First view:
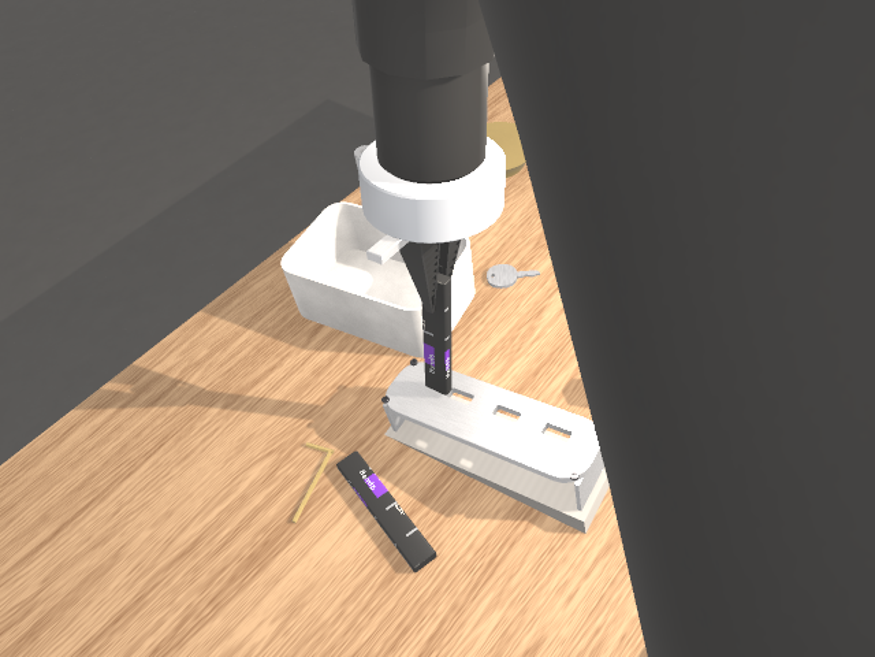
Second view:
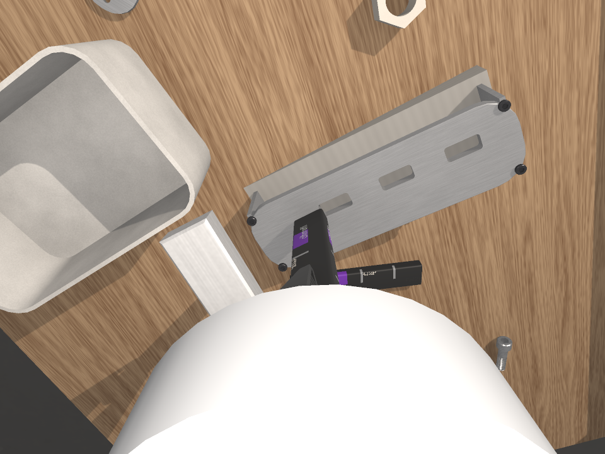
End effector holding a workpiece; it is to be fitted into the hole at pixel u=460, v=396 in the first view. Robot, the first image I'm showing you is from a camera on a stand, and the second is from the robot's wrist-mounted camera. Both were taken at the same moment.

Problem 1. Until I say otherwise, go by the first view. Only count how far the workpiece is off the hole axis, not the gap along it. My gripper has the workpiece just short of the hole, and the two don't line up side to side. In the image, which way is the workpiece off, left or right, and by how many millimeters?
Left, 13.1 mm
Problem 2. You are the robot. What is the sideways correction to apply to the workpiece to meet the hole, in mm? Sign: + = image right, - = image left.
+13.1 mm
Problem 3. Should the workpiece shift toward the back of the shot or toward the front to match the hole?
Toward the front
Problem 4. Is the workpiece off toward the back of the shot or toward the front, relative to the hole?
Toward the back
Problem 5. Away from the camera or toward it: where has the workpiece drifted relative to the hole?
Away from it
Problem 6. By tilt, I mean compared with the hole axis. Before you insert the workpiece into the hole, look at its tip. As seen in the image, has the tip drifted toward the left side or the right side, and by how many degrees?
The left side, 11.0 degrees
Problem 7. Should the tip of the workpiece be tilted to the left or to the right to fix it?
The tip should be tilted to the right.
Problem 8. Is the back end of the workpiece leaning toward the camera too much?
No
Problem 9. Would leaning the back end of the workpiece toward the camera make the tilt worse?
No
